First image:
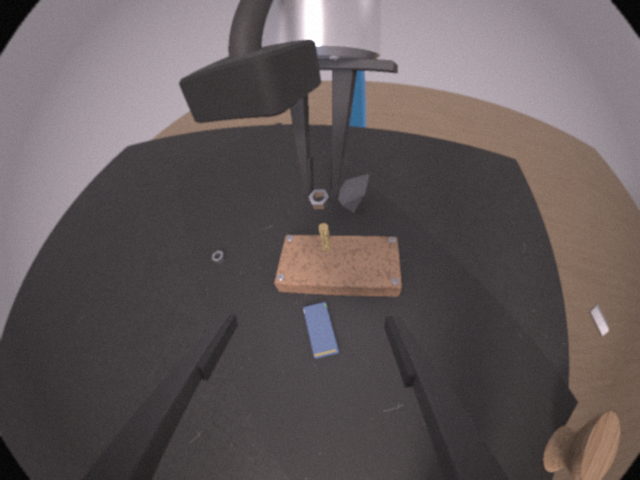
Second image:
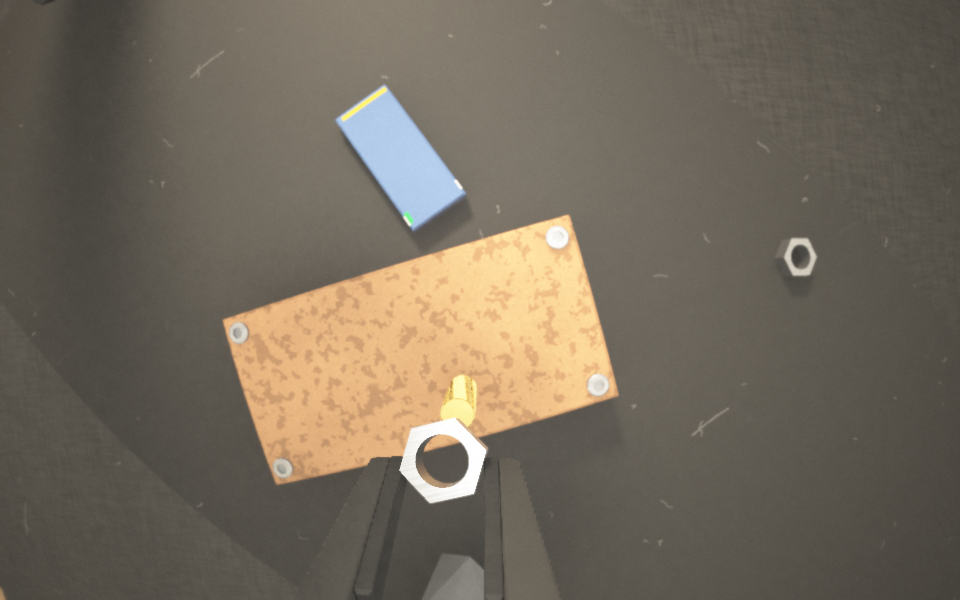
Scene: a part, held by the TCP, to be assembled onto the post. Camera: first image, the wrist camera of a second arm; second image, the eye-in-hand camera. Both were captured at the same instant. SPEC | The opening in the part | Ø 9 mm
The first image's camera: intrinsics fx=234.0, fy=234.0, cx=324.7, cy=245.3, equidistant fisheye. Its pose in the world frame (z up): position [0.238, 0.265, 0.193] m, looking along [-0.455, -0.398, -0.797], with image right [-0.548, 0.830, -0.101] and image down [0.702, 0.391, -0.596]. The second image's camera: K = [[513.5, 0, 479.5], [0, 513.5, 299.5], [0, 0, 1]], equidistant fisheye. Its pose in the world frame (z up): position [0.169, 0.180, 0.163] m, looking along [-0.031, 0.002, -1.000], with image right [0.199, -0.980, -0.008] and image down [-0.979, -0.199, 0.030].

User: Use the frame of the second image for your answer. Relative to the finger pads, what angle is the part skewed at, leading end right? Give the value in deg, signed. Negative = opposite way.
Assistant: 4
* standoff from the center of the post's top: 27.7 mm
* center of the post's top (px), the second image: [457, 414]
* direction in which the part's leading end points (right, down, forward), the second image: [0.07, 0.24, 0.97]

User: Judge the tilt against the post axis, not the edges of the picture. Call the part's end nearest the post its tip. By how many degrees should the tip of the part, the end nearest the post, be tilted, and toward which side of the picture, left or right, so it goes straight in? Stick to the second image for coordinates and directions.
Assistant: 7° to the left

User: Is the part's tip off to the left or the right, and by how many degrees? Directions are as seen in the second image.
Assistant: The right, 7°

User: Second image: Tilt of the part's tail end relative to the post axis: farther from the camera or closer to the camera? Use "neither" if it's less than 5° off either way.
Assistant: closer

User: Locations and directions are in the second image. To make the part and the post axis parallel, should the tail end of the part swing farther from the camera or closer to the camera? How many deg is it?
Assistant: farther, 14°
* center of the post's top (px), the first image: [323, 226]
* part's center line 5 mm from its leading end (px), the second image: [443, 460]

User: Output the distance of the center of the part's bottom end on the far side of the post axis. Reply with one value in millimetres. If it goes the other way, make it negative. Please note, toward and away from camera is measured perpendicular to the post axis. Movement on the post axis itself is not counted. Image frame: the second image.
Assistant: 0.9

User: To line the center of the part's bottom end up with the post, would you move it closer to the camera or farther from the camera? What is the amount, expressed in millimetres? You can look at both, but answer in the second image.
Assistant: closer, 0.9 mm
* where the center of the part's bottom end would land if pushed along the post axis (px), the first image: [323, 226]
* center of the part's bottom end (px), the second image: [447, 458]
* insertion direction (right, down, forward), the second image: [0.01, -0.03, 1.00]
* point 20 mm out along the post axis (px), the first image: [320, 209]
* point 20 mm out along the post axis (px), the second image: [452, 440]
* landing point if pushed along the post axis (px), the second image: [456, 418]
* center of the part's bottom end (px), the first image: [320, 201]
